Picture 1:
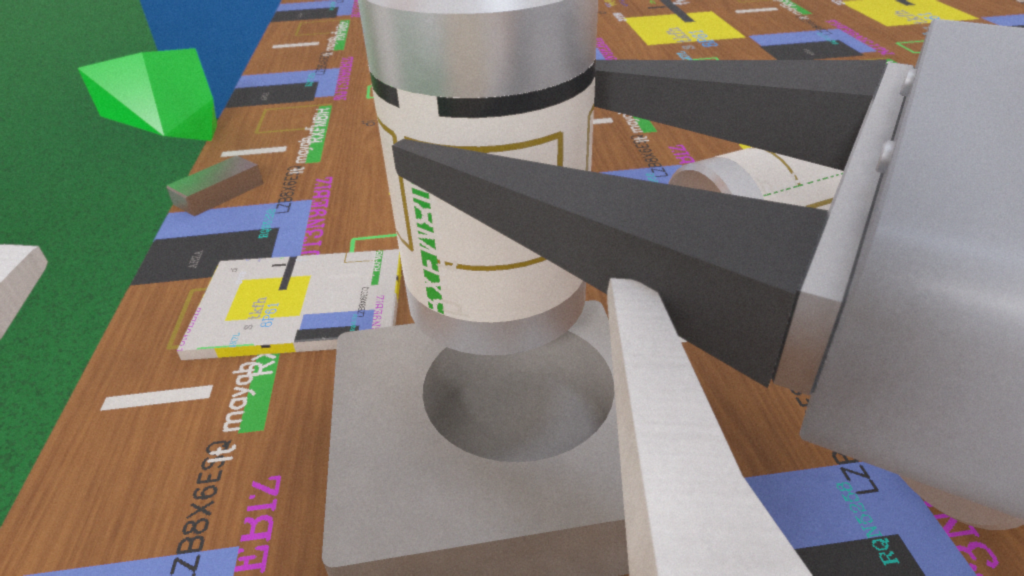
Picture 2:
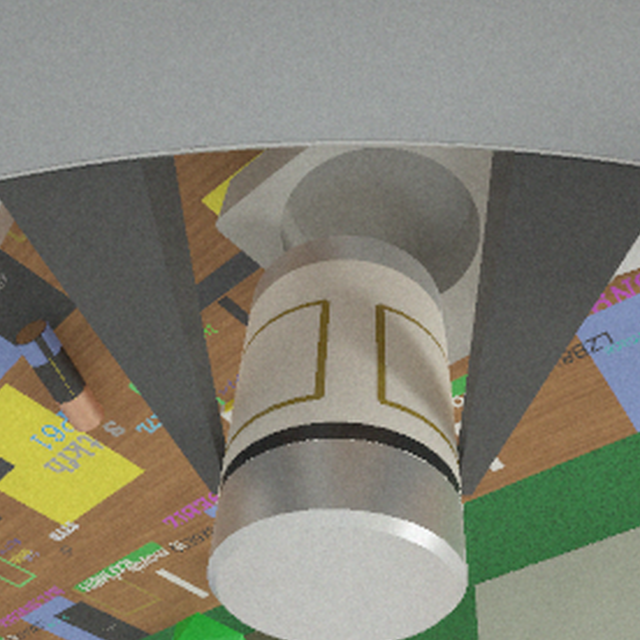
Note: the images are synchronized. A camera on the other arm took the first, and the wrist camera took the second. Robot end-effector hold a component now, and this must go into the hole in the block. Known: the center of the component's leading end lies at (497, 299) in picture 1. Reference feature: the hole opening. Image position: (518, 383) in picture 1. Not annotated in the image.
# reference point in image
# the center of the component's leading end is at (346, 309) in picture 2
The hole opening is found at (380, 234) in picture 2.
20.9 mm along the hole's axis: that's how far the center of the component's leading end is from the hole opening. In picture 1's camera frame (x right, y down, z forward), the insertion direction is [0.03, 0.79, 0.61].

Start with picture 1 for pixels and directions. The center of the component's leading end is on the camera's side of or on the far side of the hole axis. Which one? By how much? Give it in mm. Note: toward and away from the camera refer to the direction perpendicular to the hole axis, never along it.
14 mm to the far side
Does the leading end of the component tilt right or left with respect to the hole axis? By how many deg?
0°
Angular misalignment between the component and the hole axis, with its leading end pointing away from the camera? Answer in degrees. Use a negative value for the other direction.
0
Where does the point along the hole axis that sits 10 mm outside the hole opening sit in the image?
(517, 359)
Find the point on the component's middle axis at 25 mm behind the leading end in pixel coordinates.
(493, 226)
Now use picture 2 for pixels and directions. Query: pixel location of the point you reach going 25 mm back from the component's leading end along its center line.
(344, 370)
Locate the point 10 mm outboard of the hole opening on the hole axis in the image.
(381, 253)
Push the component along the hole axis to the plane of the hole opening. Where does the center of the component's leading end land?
(348, 267)
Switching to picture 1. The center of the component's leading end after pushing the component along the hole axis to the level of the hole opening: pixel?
(500, 352)
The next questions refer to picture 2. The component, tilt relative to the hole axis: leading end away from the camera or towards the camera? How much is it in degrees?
0°
